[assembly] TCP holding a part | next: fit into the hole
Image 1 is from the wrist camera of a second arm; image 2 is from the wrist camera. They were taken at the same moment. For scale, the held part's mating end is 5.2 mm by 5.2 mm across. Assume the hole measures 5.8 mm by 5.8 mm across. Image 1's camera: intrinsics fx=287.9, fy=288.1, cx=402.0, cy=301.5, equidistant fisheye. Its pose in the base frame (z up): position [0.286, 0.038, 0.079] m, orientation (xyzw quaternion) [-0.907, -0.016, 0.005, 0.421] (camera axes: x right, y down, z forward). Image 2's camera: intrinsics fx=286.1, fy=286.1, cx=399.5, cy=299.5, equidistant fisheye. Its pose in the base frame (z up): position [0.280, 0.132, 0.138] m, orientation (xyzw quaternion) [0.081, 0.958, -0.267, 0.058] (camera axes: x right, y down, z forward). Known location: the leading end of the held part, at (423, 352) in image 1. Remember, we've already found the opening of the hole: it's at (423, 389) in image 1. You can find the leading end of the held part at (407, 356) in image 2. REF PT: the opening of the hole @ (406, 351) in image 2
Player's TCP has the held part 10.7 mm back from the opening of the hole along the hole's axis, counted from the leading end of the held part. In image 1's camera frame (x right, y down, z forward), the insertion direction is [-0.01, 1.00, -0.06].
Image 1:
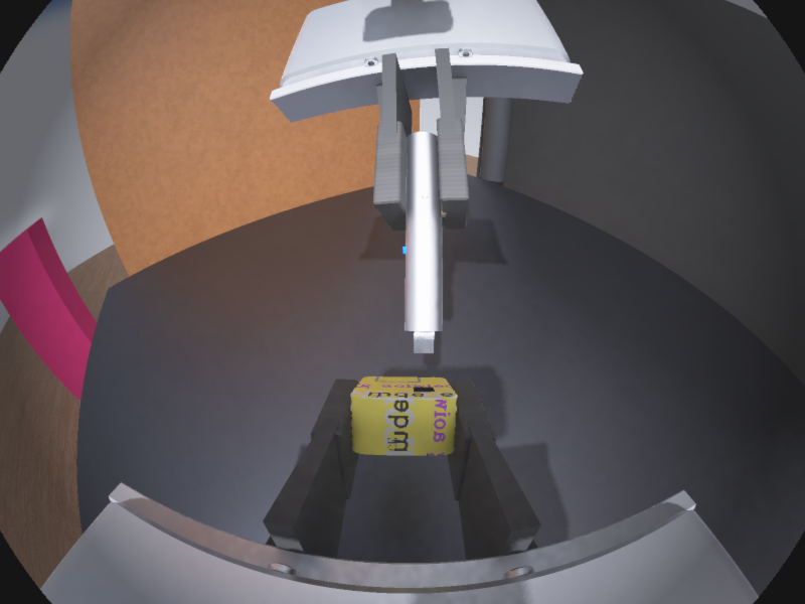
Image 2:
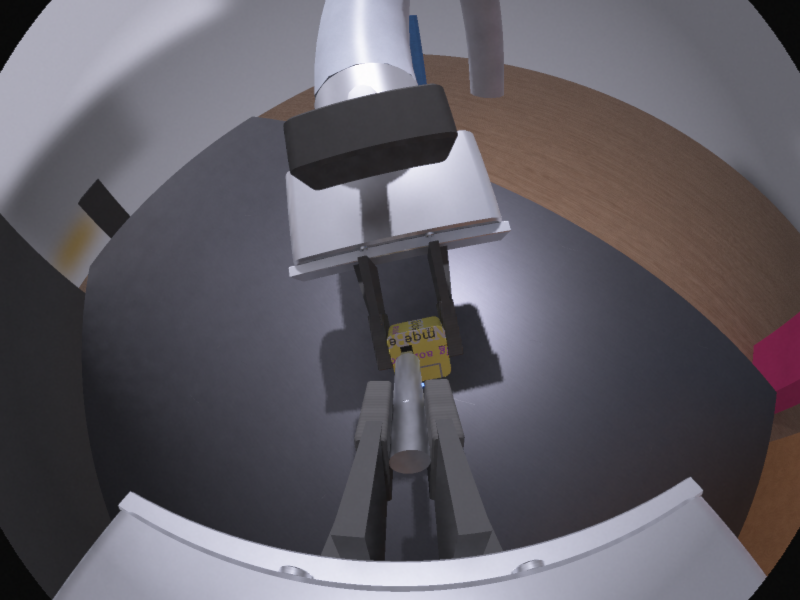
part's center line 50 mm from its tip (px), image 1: (423, 179)
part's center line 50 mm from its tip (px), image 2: (409, 426)
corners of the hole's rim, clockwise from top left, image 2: (399, 347), (411, 344), (414, 355), (402, 357)

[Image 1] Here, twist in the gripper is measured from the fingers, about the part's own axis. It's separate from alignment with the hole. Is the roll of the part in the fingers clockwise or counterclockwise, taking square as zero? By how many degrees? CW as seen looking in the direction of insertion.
counterclockwise, 10°
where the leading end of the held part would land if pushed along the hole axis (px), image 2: (407, 347)
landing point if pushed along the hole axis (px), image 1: (422, 390)
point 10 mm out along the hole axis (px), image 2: (407, 360)

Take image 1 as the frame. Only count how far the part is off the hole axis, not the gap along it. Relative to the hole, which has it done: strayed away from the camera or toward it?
toward

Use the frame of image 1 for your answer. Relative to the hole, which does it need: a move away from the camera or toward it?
away

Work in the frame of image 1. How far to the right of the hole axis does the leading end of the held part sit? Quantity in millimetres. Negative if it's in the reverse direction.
-0.3
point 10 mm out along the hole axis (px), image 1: (424, 354)

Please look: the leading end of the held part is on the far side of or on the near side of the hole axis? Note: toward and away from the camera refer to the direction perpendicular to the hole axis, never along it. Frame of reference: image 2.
near side

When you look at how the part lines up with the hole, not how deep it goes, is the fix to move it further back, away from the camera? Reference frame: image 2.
Yes
